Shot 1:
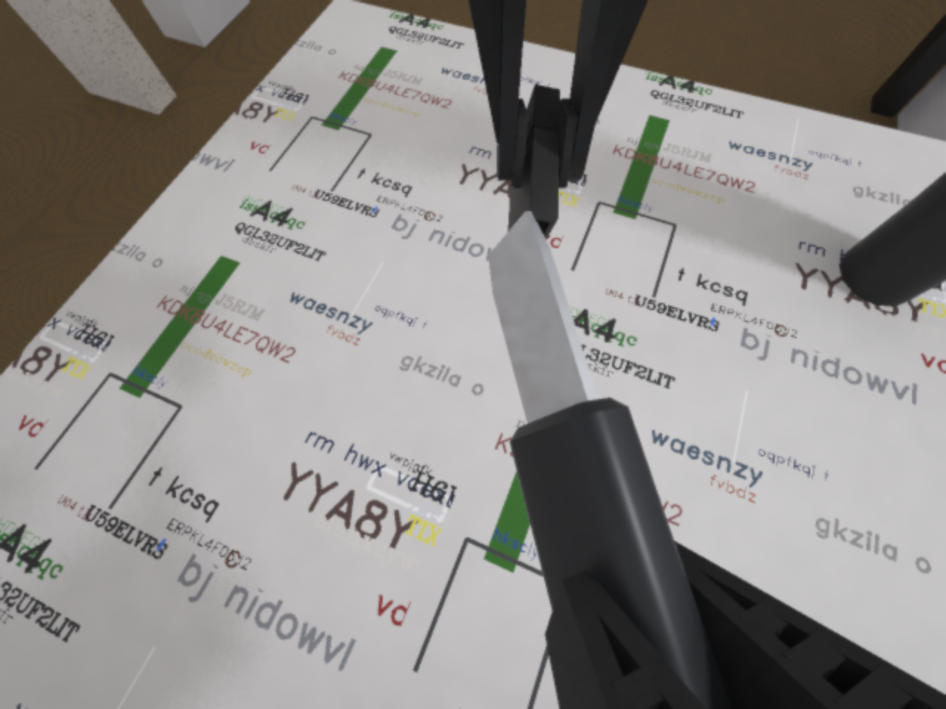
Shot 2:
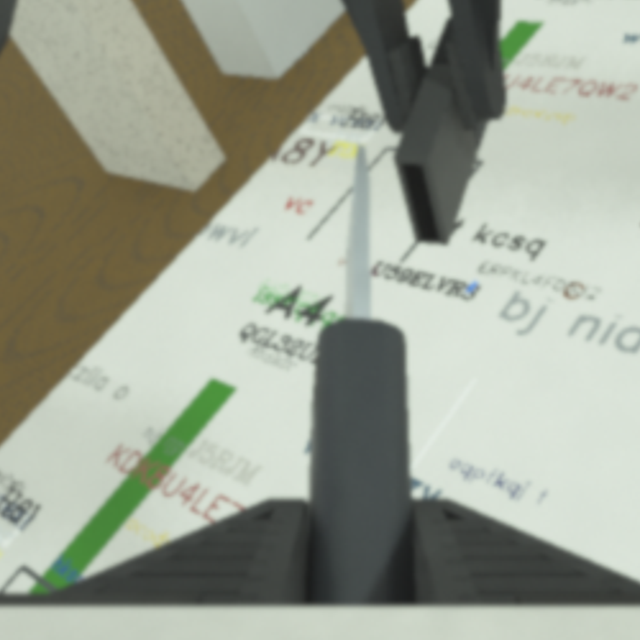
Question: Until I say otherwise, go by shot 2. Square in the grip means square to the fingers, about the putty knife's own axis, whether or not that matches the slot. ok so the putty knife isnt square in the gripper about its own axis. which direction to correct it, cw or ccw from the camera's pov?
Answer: ccw
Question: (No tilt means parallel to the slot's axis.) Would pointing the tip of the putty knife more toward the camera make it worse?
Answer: No
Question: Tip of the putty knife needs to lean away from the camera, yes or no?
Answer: No
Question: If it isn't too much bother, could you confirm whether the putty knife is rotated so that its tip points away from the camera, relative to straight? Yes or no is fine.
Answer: Yes
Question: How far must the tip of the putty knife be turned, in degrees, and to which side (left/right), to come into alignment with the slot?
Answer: 15 degrees, right
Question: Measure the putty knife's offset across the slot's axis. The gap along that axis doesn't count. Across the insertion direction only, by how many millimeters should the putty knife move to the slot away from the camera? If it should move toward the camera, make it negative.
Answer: +6 mm
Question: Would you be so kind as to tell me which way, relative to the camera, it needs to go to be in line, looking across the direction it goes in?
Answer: Away from the camera
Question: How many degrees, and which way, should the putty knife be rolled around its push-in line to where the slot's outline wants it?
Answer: 17° counterclockwise.
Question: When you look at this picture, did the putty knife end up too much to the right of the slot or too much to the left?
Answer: left
